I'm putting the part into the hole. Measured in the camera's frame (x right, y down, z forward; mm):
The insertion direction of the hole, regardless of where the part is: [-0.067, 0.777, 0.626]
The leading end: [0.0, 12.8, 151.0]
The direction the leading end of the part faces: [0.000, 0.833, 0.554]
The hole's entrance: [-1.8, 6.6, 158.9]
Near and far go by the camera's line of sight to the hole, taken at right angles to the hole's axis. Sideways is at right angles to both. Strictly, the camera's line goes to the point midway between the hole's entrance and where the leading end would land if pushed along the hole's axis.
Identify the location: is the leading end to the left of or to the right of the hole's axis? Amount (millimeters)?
2.3 mm right
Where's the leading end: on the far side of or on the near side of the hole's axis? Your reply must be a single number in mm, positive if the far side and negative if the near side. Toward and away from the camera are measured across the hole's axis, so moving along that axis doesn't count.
-9.9
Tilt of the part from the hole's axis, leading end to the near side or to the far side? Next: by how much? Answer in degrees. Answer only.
5 degrees to the near side
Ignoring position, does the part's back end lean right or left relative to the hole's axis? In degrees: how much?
4 degrees left
